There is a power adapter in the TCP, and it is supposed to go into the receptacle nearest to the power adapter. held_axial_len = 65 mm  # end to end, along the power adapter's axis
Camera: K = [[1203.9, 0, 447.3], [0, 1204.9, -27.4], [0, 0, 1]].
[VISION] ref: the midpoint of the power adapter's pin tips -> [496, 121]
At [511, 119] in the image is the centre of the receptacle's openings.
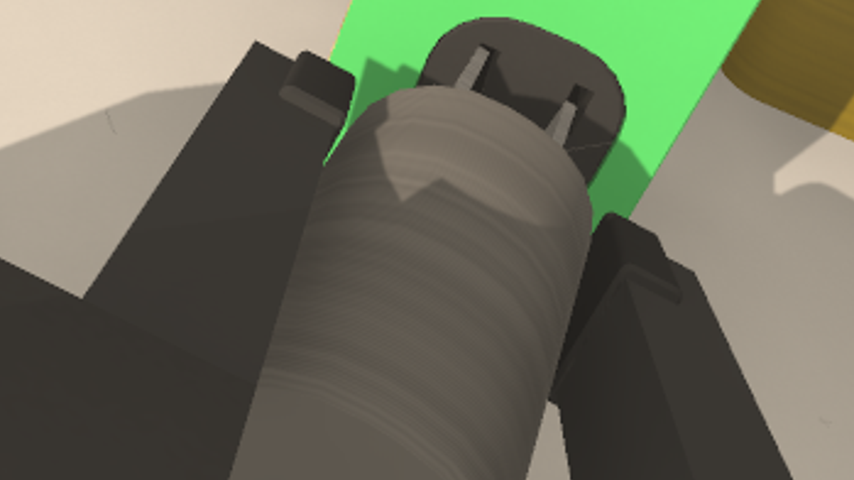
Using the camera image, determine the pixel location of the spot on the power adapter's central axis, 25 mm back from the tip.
[444, 236]

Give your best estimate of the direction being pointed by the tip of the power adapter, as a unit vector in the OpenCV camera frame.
[0.27, -0.39, 0.88]

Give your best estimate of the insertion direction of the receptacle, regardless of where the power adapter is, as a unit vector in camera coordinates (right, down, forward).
[0.20, -0.46, 0.86]

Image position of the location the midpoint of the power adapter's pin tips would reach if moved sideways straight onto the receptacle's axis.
[510, 124]

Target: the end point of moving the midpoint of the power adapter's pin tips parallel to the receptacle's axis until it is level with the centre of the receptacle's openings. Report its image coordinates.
[498, 116]

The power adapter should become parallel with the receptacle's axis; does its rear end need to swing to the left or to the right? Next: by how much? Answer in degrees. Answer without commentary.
5° right

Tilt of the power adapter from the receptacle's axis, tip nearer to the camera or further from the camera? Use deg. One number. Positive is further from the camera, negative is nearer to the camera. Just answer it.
+3

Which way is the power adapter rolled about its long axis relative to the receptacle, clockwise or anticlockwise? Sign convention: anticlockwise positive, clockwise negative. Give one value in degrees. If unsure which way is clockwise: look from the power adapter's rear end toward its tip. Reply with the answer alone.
-7
